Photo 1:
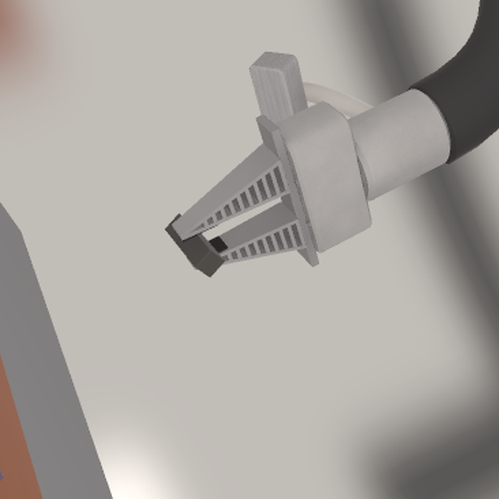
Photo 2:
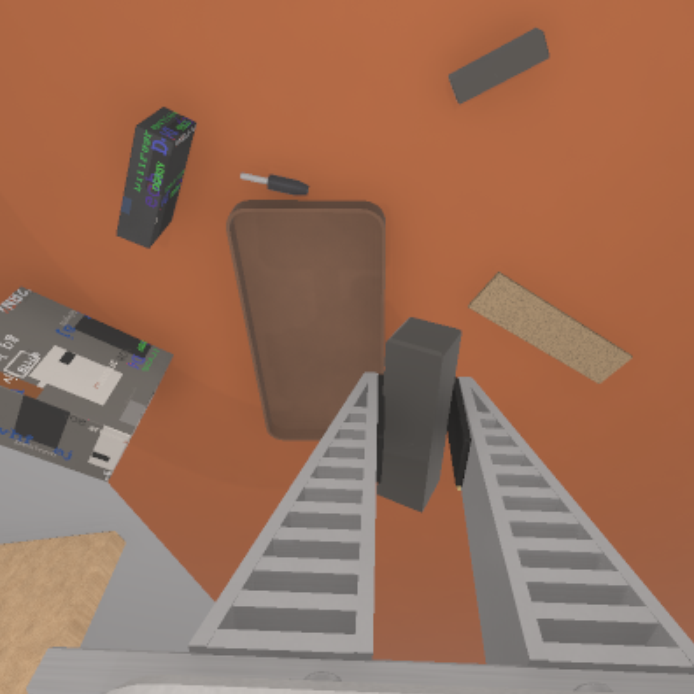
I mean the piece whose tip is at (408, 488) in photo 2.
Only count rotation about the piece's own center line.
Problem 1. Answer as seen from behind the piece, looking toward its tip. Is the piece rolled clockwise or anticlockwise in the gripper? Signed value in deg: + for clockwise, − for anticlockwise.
25
